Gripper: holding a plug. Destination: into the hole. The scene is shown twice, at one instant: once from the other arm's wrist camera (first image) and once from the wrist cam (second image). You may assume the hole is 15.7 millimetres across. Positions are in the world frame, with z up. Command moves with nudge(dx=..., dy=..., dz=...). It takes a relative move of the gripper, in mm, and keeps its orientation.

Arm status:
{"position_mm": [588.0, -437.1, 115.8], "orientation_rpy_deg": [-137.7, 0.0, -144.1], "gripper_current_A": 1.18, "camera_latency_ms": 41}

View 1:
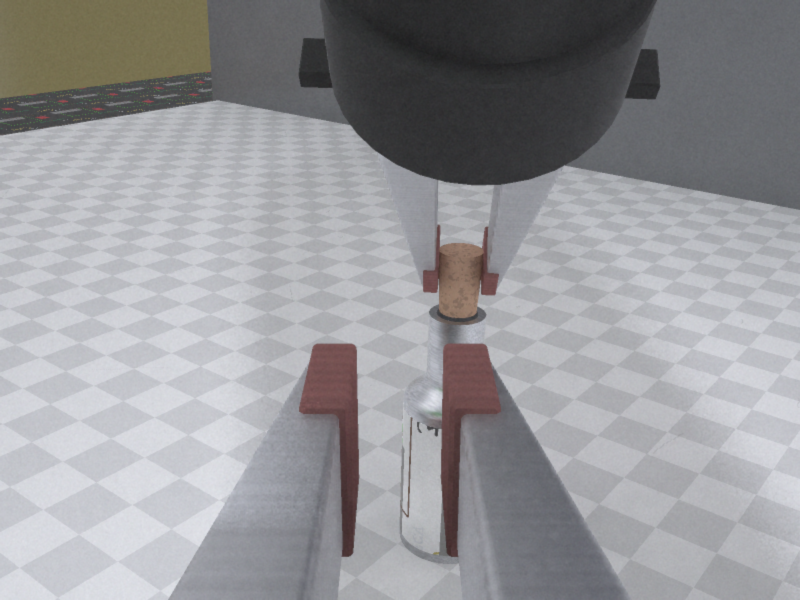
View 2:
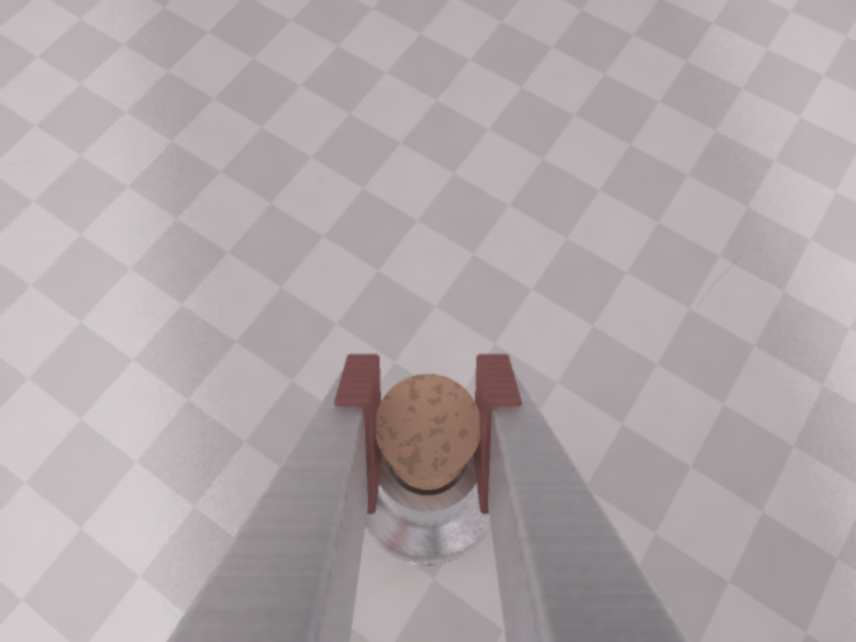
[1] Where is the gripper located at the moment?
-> [588.0, -437.1, 115.8]
